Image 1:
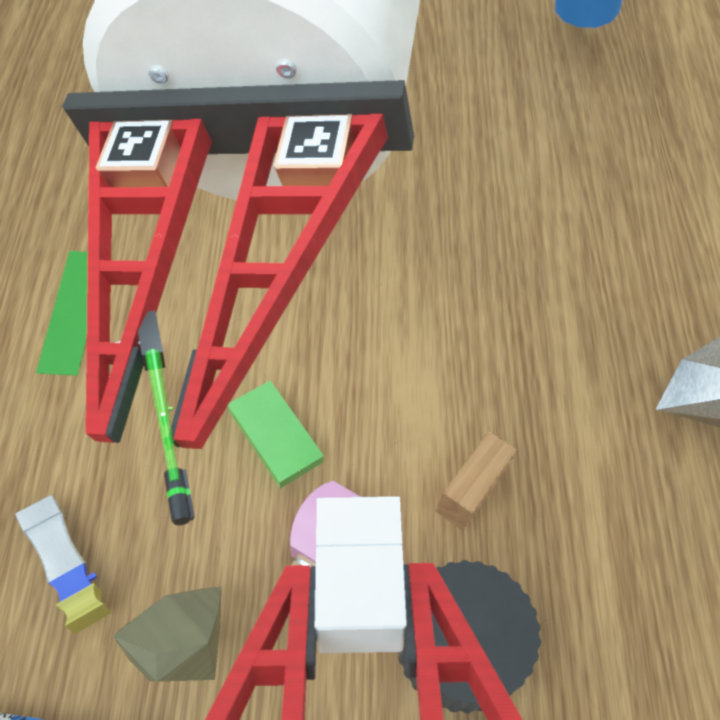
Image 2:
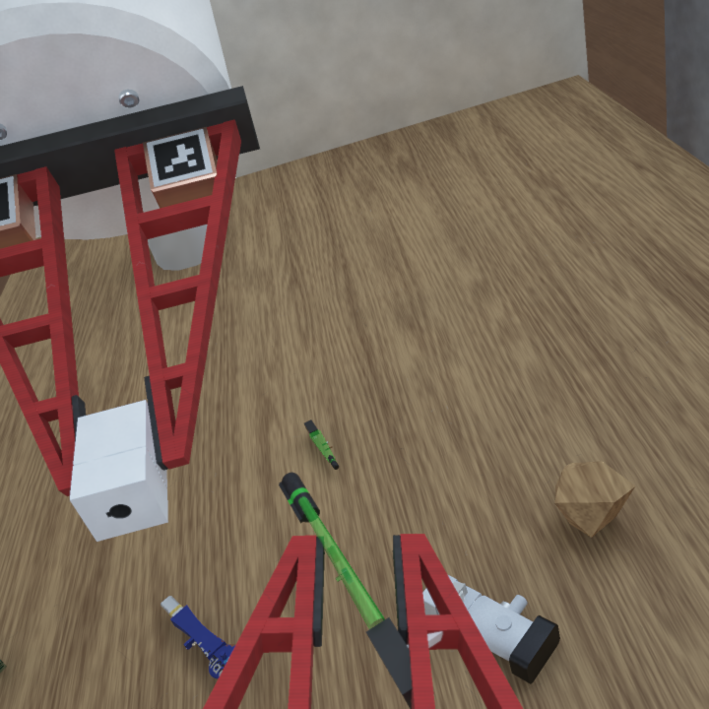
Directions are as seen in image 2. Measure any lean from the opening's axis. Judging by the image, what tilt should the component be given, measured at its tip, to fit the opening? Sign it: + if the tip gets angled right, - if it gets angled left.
15°
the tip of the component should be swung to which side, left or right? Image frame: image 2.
right
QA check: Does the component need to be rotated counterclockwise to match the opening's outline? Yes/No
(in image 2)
No
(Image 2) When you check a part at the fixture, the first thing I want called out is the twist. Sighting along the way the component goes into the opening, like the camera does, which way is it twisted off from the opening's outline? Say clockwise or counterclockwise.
counterclockwise
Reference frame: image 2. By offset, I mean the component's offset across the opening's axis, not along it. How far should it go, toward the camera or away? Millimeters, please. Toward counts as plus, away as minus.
-5.4 mm
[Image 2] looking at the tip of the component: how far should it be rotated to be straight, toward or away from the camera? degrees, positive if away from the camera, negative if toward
-4°
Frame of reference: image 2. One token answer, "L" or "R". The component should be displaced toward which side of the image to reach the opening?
L
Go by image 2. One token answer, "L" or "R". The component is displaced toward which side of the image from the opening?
R
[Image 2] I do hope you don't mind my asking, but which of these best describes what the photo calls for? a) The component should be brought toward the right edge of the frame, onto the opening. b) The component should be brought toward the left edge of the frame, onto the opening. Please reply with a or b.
b
